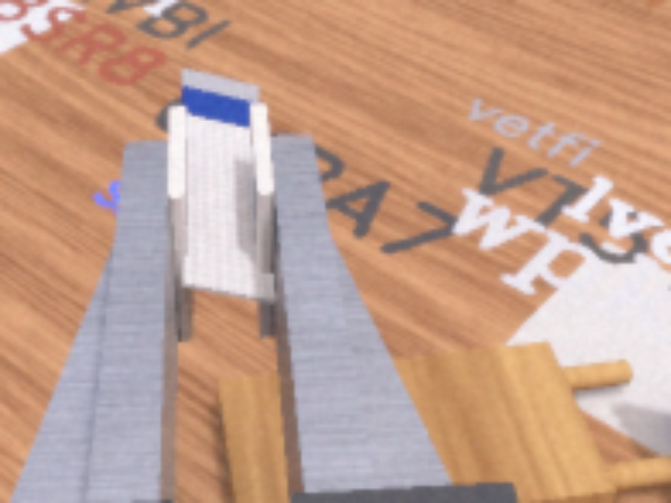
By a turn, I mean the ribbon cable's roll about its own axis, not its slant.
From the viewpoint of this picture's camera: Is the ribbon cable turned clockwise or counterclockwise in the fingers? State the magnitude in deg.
Clockwise, 18°
